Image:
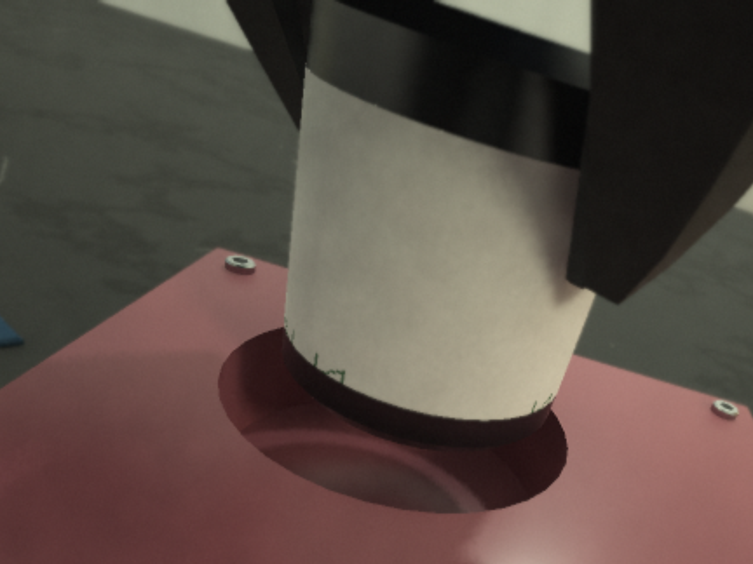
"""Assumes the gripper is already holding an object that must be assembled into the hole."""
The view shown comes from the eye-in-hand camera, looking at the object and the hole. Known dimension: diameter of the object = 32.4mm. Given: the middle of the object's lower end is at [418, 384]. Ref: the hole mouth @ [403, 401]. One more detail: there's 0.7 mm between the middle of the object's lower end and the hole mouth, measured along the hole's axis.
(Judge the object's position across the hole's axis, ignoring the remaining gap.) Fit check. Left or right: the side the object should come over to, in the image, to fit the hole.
Left

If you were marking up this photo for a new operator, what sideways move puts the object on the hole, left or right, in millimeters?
Left, 1.2 mm

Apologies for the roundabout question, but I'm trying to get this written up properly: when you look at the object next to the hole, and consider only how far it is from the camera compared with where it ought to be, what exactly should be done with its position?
Move it closer to the camera

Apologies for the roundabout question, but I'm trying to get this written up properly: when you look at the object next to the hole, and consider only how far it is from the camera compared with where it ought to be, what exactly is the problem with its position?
It's too far from the camera
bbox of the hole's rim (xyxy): [218, 321, 566, 513]
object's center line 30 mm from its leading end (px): [484, 103]
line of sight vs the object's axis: 63°
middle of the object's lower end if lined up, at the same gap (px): [405, 396]
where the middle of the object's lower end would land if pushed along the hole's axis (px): [416, 389]
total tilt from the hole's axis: 0°
